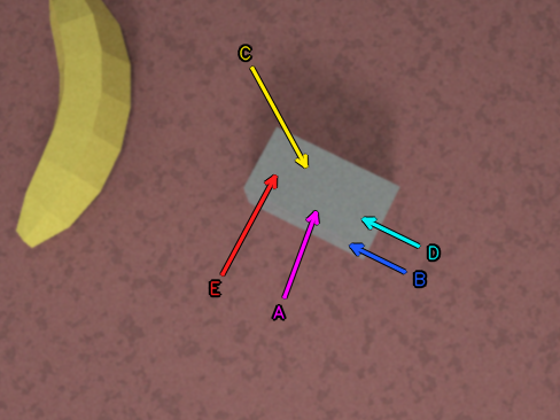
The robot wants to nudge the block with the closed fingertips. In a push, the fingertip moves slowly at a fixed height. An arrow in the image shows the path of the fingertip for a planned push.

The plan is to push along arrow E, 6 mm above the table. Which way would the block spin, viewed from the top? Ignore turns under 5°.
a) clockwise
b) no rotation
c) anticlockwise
a

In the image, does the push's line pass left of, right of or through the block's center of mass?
Left of it

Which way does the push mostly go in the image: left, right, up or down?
up
